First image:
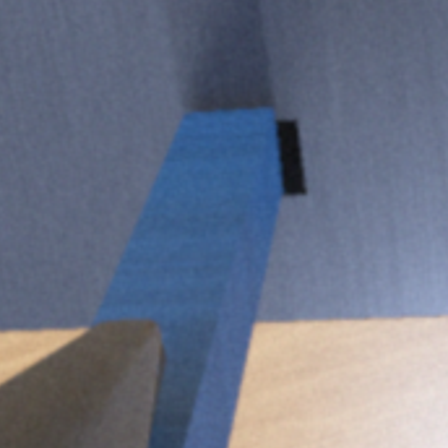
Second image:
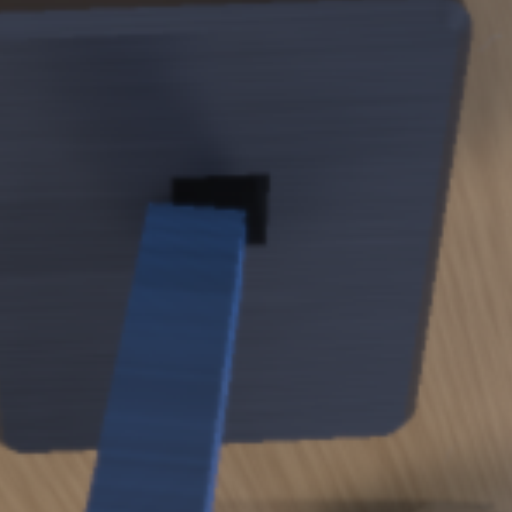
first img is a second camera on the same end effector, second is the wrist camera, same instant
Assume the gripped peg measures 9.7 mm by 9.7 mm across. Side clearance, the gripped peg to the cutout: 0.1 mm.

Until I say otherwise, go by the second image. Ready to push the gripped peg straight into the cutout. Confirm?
No. Swing the gripped peg's tail end 11° to the right, pivoting on its tip. Move the gripped peg 3 mm to the right and 2 mm nearer to the camera. Then slide it straight in.
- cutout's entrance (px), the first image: (257, 159)
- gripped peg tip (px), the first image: (233, 152)
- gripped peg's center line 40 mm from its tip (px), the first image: (165, 368)
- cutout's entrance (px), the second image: (219, 212)
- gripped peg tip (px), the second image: (196, 241)
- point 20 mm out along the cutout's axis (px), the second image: (239, 353)
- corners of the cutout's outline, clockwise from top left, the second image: (171, 177), (270, 173), (266, 245), (171, 249)
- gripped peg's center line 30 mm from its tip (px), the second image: (158, 467)
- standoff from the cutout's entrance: 2 mm
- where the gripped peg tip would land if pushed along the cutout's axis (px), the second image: (194, 228)
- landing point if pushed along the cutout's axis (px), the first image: (235, 141)
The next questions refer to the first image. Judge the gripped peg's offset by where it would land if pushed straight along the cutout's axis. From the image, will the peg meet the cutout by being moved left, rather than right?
No
